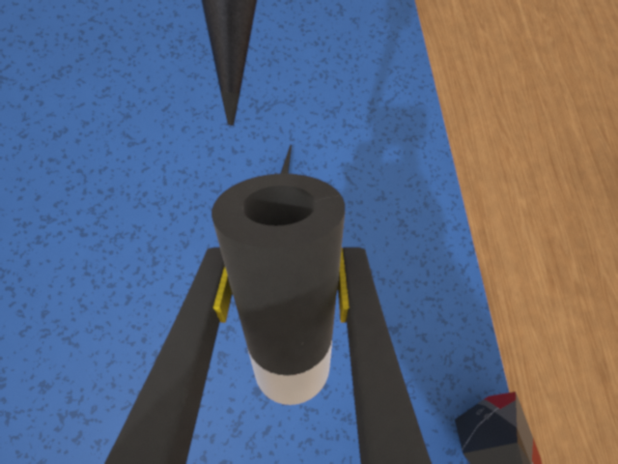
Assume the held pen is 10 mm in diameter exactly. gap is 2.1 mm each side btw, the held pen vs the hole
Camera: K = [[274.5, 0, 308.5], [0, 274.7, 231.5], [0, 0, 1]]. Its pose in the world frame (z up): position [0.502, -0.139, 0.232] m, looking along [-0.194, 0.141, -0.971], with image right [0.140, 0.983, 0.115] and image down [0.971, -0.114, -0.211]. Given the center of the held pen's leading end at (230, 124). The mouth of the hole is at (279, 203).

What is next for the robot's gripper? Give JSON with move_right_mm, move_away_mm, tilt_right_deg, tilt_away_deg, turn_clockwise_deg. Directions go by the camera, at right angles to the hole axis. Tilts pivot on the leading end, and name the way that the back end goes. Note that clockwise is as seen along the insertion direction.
{"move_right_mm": 6.7, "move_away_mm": -1.7, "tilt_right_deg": -9, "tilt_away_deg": -7, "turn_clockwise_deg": 0}
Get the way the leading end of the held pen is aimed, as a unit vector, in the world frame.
[0.71, -0.15, -0.69]
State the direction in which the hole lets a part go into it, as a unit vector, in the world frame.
[0.63, 0.00, -0.77]
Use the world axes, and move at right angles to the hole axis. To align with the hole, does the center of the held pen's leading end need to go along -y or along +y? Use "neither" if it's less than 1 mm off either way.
+y
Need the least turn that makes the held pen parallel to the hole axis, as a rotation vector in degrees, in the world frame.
[7, 7, 6]
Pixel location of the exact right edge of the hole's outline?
(314, 199)
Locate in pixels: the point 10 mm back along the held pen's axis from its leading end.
(229, 51)
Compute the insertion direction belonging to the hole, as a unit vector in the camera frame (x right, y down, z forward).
[0.00, 0.78, 0.63]
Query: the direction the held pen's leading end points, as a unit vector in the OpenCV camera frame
[-0.13, 0.85, 0.51]
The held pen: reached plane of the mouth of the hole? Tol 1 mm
no
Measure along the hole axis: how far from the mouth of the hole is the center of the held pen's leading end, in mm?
15.0 mm
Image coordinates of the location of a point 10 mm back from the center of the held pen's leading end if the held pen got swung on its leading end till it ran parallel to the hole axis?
(218, 51)
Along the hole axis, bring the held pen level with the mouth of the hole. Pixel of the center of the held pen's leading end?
(244, 202)
